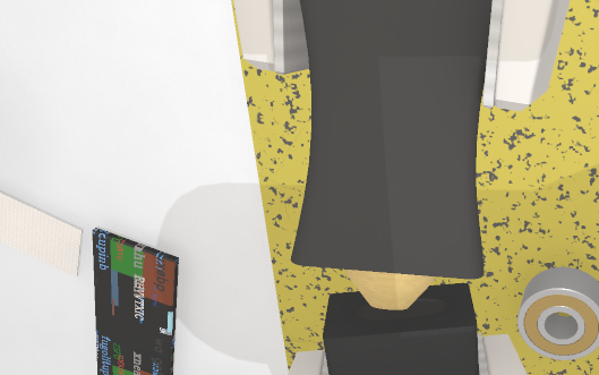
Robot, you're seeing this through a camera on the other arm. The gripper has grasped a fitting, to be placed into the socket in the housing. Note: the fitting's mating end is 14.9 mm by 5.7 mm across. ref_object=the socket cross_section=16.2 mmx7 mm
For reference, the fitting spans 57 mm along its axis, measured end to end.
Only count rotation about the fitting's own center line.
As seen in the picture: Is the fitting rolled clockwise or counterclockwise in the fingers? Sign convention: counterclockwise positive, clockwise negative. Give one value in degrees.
+16
